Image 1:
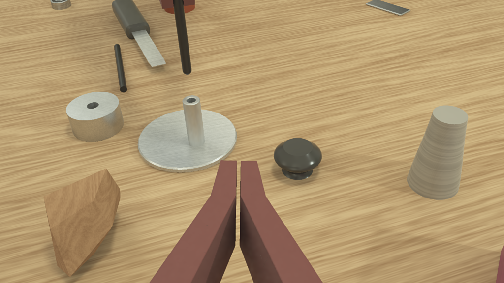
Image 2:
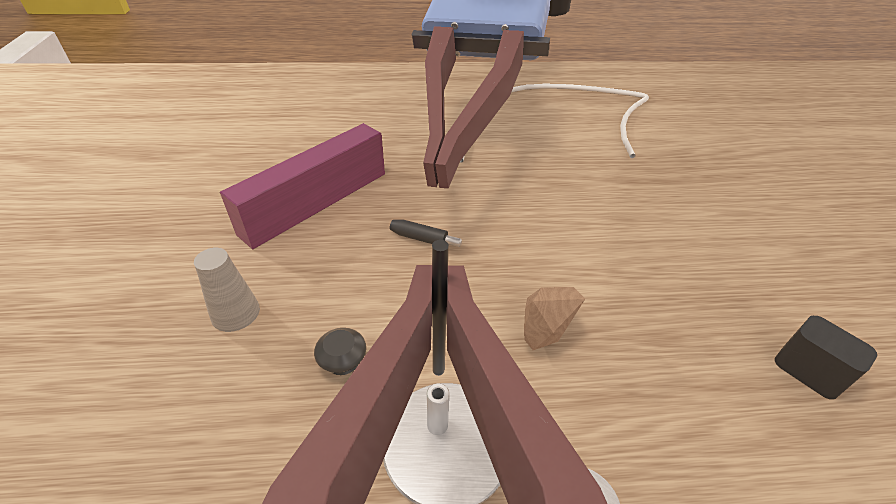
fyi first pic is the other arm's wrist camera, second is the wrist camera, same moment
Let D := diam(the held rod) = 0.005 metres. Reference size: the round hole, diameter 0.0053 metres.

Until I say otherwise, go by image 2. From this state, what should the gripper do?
It's lined up and straight, so push it straight in.
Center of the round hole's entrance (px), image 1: [191, 99]
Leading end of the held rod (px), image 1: [187, 74]
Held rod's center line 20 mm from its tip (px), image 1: [183, 39]
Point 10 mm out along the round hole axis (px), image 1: [189, 84]
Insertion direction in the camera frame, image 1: [0.04, 0.79, 0.61]
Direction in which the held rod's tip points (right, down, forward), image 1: [0.04, 0.79, 0.61]
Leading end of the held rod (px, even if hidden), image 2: [438, 372]
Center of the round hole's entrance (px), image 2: [438, 393]
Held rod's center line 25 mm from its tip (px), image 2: [439, 336]
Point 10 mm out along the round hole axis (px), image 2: [438, 380]
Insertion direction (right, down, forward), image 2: [-0.03, 0.72, 0.70]
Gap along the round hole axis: 16.3 mm
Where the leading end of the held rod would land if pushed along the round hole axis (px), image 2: [438, 393]
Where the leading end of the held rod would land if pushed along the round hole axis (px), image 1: [191, 99]
